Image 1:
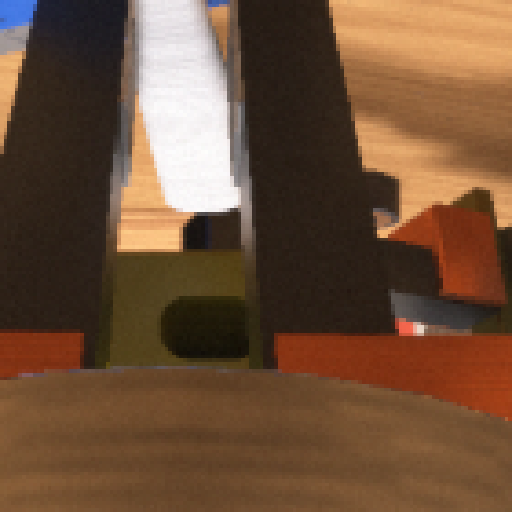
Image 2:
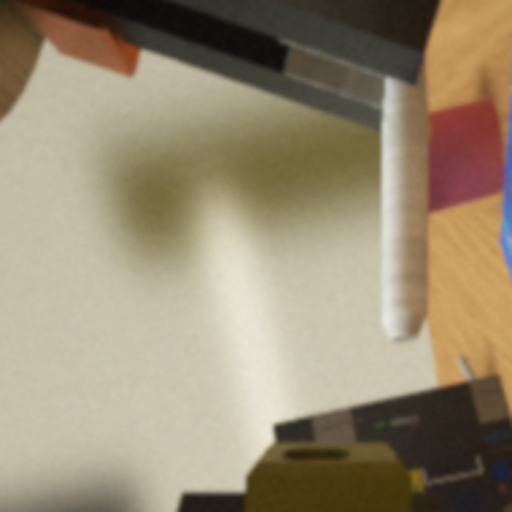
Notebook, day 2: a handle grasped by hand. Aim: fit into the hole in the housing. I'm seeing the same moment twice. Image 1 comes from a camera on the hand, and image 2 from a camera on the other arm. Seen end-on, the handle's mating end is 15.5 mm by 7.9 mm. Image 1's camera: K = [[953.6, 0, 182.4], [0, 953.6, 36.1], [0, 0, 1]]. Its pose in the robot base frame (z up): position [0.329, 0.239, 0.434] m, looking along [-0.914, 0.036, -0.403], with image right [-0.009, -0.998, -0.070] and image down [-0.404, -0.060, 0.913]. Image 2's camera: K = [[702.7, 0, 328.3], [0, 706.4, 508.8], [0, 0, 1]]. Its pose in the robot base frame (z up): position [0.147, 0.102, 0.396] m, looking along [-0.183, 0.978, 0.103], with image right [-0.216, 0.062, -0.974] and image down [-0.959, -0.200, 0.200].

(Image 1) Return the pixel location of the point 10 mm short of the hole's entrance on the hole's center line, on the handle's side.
(212, 309)
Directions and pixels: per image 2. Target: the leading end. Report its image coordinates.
(404, 339)
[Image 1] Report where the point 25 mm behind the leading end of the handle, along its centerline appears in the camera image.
(194, 134)
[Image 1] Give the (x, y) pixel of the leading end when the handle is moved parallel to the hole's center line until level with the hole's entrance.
(203, 247)
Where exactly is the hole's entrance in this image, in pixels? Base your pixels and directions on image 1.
(210, 327)
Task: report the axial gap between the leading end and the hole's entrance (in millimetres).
22
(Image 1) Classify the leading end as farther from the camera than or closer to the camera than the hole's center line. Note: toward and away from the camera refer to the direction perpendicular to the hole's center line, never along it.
Farther
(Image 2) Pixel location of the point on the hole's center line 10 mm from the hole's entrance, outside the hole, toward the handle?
(316, 401)
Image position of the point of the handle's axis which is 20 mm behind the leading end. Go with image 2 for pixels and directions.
(404, 230)
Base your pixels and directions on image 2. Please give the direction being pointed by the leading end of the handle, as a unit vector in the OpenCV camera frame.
[0.01, 1.00, 0.09]
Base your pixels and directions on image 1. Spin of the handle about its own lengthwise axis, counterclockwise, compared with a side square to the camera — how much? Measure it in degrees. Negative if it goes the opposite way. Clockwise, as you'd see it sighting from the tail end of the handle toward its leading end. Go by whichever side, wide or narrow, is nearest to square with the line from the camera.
-9
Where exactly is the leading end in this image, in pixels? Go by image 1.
(206, 200)
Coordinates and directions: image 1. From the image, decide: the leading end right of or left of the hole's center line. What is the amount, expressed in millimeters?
2 mm left
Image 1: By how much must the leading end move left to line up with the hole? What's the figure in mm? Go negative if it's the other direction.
-2
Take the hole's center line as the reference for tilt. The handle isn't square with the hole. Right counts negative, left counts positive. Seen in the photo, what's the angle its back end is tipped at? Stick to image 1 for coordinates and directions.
6°
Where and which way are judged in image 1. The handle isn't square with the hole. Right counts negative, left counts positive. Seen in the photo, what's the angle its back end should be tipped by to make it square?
-6°
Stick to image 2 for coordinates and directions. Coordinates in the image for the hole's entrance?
(316, 454)
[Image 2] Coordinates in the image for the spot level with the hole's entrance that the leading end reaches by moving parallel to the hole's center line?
(402, 453)
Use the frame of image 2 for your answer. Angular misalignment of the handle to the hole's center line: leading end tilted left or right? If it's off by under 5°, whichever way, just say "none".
none
